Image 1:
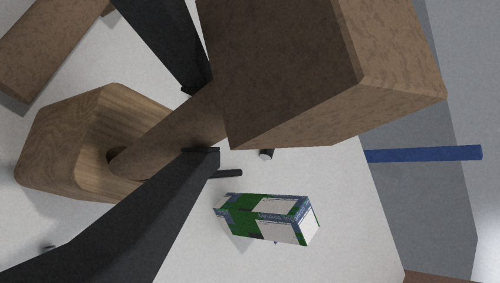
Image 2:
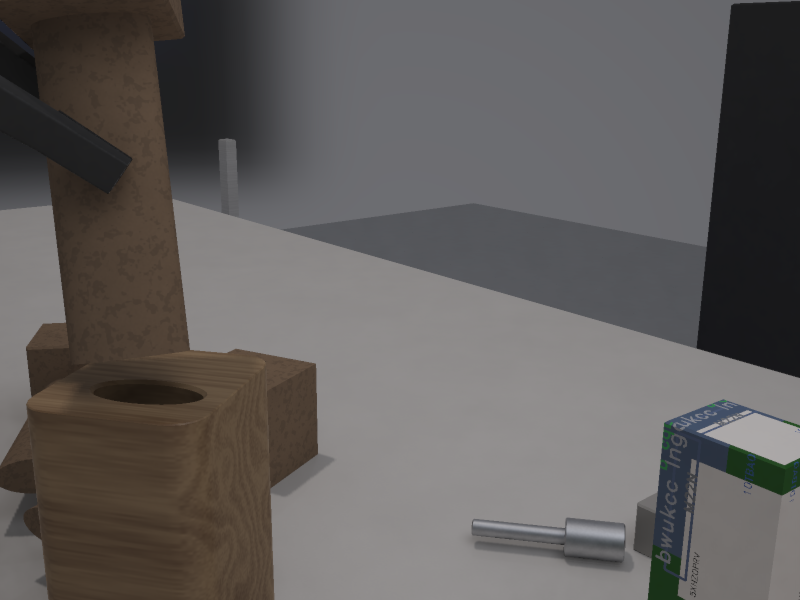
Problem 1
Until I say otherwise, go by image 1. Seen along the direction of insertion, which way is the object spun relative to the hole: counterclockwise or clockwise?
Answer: It's spun counterclockwise.
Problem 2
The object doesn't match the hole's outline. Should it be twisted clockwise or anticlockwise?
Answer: clockwise
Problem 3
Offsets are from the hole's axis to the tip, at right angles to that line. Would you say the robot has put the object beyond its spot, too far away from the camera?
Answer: No
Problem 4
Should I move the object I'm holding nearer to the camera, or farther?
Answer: I should move it farther.
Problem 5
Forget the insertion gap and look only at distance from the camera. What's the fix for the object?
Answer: Move it away from the camera.
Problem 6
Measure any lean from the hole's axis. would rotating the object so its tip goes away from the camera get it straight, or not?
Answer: no
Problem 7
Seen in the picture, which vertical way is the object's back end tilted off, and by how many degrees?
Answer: Up, 16°
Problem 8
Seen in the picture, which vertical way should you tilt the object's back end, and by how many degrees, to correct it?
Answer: Down, 16°
